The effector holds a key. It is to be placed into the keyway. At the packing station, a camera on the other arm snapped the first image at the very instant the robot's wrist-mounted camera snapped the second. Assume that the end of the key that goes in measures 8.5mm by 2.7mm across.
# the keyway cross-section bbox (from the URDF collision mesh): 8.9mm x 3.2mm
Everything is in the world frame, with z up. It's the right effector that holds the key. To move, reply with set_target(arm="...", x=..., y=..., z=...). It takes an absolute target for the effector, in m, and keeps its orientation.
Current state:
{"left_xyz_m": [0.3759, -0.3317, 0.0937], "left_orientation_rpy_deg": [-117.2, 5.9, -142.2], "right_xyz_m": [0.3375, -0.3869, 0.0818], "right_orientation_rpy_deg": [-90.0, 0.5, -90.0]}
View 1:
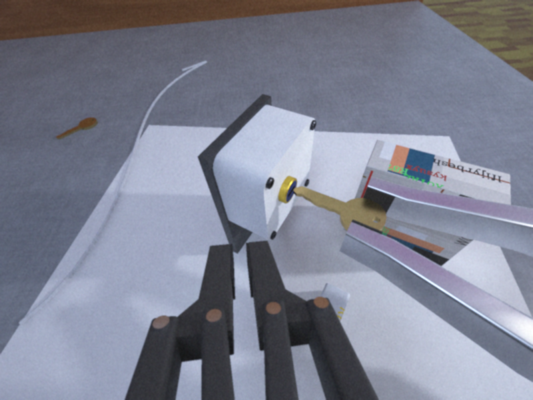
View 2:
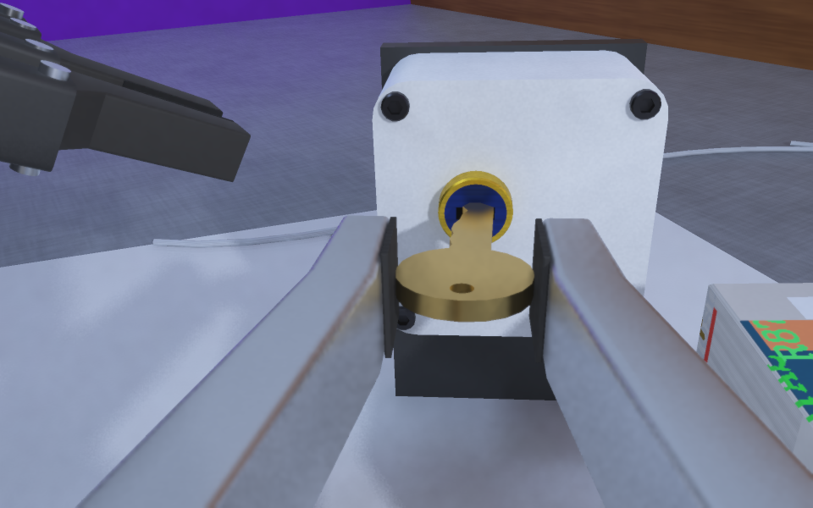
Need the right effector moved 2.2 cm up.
set_target(arm="right", x=0.3375, y=-0.3869, z=0.1038)
